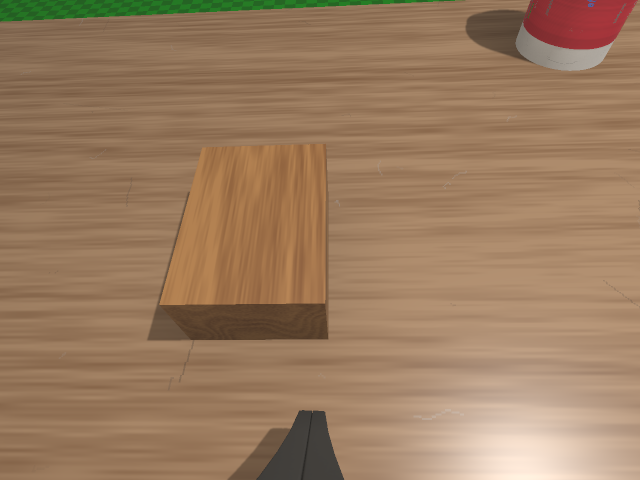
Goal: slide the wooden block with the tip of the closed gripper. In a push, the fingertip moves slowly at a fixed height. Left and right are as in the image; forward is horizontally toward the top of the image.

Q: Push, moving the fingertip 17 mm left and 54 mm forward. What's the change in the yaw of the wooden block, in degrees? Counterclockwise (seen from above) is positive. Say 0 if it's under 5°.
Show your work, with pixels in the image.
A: The push goes from [312, 416] to [272, 272].
In the image, it goes mostly up.
The center of mass is at [261, 237]. Projected to the push's height, it's at [258, 227].
The push's line passes through the center of mass.
Pushing up, through the center of mass, slides it with almost no turn.
Answer: 0
